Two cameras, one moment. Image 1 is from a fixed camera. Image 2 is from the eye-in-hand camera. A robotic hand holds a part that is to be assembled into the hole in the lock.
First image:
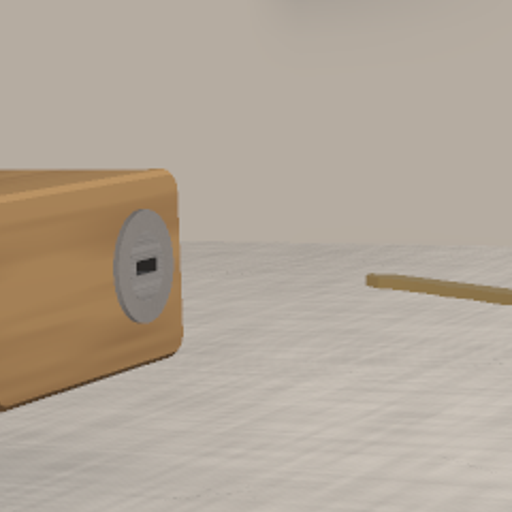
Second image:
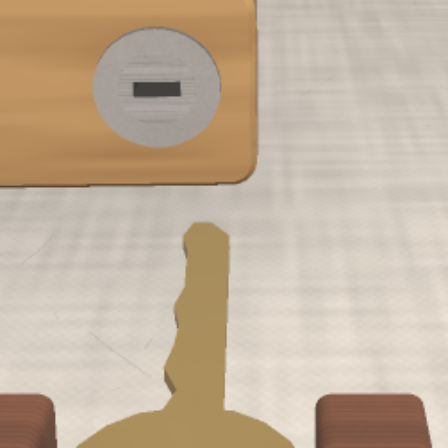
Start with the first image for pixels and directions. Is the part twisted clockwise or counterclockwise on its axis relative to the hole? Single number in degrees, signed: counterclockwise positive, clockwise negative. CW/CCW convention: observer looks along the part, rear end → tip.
0
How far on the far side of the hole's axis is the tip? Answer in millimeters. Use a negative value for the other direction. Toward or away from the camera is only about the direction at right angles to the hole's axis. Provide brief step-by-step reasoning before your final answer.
The first image: tip at (368, 279), hole at (146, 266)
The second image: tip at (202, 228), hole at (156, 89)
Let g be the gap along the axis, d the offset away from the first image's camera, and s the offset downward in the first image
s ≈ 1.5 mm
In the first image it looks 40.7 mm out along the axis: 0.88 g + 0.48 d = 40.7
In the second image it looks 10.1 mm across the axis (right is positive): 0.99 d + 0.13 s = 10.1
Solving: g = 40.8 mm, d = 10.0 mm
Answer: 10.0
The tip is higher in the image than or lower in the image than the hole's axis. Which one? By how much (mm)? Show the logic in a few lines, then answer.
Tip at (368, 279), hole at (146, 266)
Gap along the axis ≈ 41.0 mm
Pushed straight in, it lands at (171, 274)
Its miss has a component of 8.2 px down in the image
Scale that way ≈ 5.27 px/mm
Offset = 8.2 / 5.27 = 1.6 mm
Answer: lower, 1.6 mm
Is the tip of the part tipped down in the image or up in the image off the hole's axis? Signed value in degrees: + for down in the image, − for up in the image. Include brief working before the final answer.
Tip at (368, 279)
20 mm back along its center line: (471, 292)
If it were straight, that would be at (471, 281)
The difference has a component of 10.7 px down in the image
At about 5.61 px/mm, that's 10.7 / 5.61 = 1.9 mm
Its rear end leans asin(1.9 / 20) = 5° that way, so its tip points up in the image
Answer: -5
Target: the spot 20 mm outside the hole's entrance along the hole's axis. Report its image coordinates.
(241, 268)
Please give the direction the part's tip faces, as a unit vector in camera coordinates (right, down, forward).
[-0.88, -0.07, 0.47]
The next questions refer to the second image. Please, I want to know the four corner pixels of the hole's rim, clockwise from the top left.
(132, 82), (180, 81), (180, 96), (133, 97)
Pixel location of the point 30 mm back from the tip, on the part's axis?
(188, 401)
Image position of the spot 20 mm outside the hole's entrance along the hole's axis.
(144, 140)
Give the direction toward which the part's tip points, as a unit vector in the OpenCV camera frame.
[-0.03, -0.38, 0.92]
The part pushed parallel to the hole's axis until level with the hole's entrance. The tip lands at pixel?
(214, 104)
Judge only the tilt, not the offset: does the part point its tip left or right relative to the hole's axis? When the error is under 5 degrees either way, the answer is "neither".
neither
